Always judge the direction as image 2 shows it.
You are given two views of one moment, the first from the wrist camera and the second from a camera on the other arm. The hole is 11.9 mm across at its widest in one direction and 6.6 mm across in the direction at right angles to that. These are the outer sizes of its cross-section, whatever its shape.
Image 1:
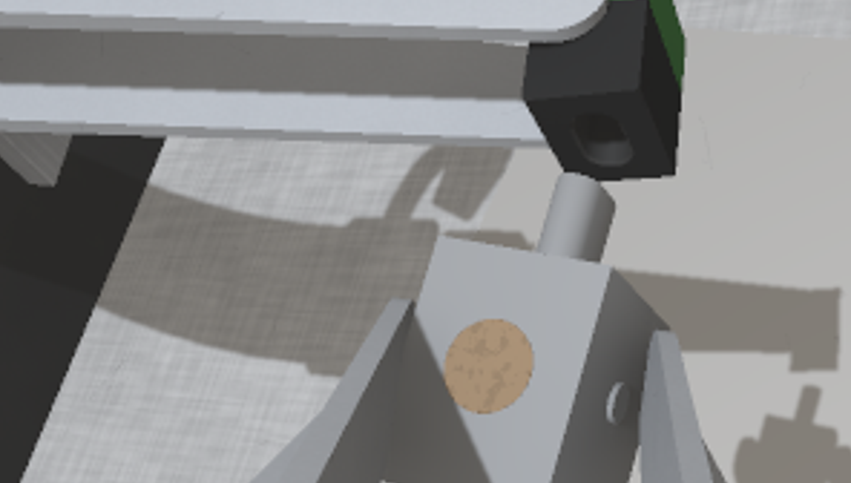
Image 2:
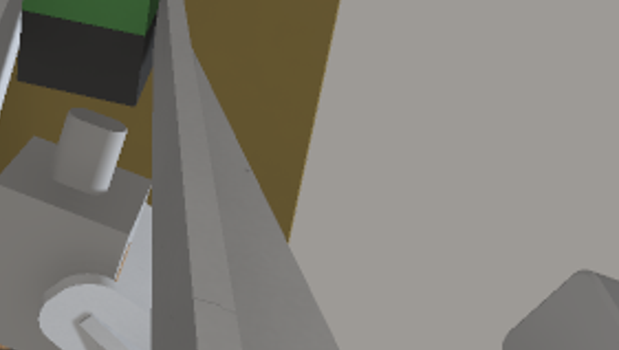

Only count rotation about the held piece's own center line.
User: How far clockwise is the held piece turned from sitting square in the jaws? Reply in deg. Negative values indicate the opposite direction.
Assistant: 24
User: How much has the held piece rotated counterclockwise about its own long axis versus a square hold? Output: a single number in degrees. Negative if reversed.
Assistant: -24
